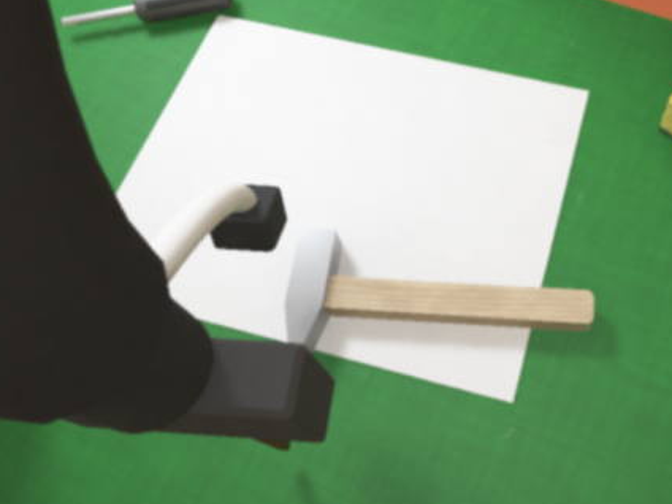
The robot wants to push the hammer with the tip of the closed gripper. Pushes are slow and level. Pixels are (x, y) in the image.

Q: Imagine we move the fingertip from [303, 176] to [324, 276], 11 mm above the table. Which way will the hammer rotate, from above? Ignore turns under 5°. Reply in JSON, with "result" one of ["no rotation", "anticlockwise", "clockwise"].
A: {"result": "no rotation"}
